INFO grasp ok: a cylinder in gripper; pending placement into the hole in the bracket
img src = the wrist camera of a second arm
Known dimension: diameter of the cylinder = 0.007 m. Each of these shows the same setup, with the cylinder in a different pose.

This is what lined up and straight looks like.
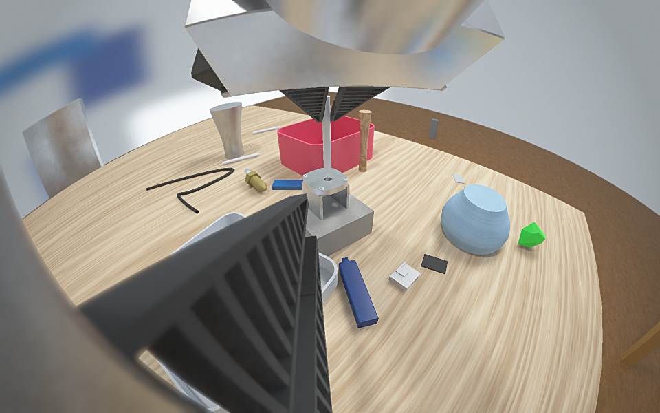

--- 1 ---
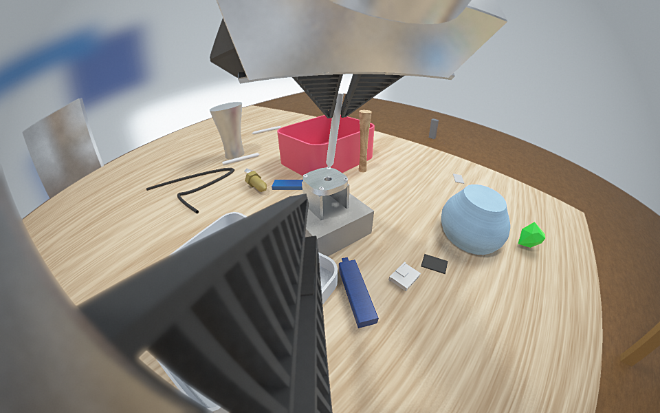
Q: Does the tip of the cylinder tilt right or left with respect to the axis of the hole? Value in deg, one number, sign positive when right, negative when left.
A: -8
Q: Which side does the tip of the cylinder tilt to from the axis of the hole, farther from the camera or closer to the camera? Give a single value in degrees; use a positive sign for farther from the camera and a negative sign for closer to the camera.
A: -1
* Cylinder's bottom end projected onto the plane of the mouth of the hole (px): (329,177)
